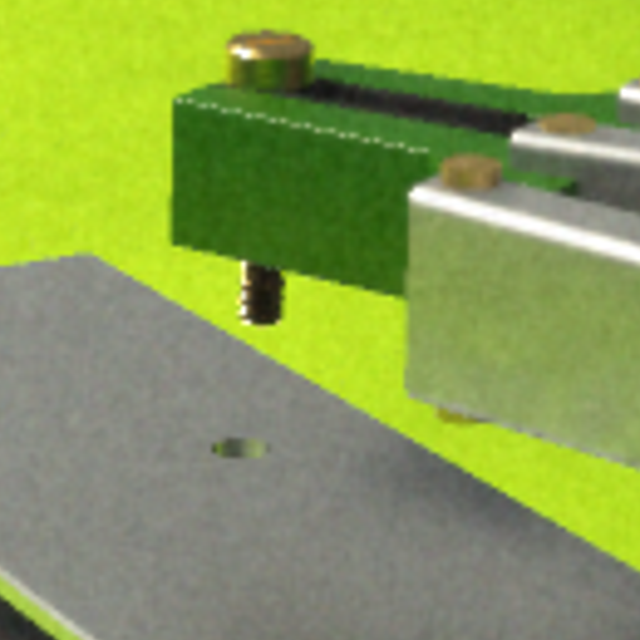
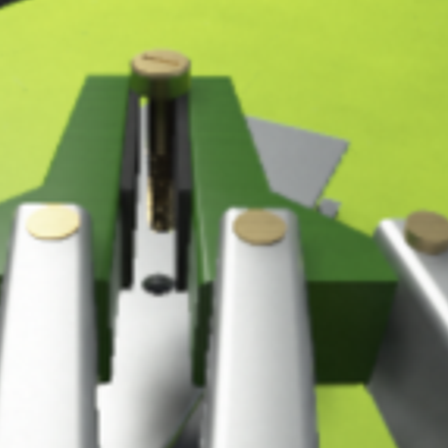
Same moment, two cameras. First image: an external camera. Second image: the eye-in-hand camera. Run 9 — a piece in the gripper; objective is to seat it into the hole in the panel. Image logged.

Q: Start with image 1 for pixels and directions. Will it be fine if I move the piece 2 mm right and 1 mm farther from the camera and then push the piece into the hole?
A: No. That move goes the wrong way. Tilt the piece's upper end 2° farther from the camera, pivoting on its leading end. Move the piece 2 mm left and 1 mm farther from the camera. Then guide it straight in.
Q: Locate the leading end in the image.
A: [261, 318]
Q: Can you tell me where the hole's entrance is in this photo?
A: [241, 448]
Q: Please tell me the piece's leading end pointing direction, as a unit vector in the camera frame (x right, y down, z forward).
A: [-0.05, 0.97, 0.24]
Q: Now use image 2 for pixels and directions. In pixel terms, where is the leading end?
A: [162, 225]
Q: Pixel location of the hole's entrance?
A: [158, 284]
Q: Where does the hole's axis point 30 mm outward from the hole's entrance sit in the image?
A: [161, 104]
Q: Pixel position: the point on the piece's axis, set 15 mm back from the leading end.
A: [161, 132]
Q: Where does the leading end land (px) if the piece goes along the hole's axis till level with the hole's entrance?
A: [160, 291]
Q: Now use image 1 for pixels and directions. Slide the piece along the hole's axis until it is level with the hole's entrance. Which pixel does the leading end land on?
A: [258, 450]
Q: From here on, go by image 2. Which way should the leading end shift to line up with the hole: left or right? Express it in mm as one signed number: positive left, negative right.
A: 0
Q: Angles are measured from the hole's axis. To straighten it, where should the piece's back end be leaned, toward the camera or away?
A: It should be leaned away from the camera.
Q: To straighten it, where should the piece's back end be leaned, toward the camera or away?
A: It should be leaned away from the camera.
